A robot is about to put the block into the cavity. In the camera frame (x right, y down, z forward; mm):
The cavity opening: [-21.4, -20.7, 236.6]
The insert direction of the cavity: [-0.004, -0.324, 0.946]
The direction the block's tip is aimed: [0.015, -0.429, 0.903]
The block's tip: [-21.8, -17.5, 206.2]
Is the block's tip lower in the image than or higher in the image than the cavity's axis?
higher
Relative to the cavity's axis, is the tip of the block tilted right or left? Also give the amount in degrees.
right, 1°
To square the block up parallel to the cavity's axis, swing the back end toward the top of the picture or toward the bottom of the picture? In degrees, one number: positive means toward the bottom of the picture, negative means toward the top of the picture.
-7
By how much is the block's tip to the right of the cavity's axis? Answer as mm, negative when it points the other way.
-0.5
